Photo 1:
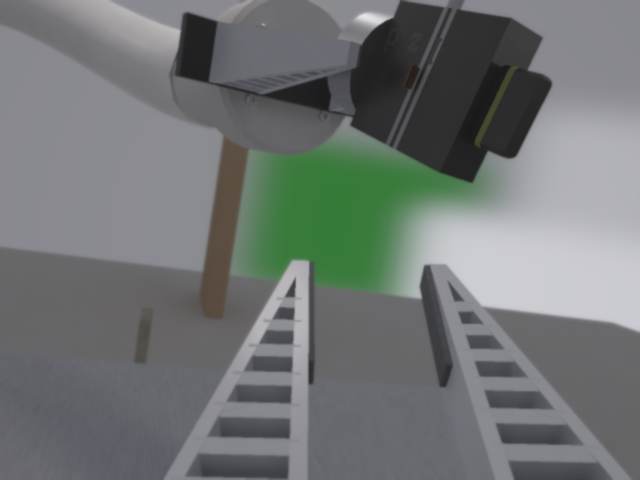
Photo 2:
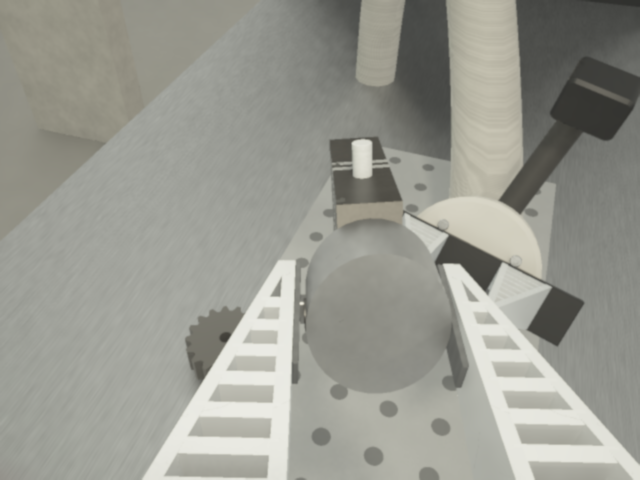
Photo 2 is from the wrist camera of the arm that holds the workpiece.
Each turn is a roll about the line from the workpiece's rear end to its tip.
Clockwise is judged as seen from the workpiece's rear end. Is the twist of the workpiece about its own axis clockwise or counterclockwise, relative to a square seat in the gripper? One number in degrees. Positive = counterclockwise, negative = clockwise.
5
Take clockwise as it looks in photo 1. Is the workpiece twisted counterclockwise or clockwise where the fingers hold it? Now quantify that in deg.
5 degrees clockwise
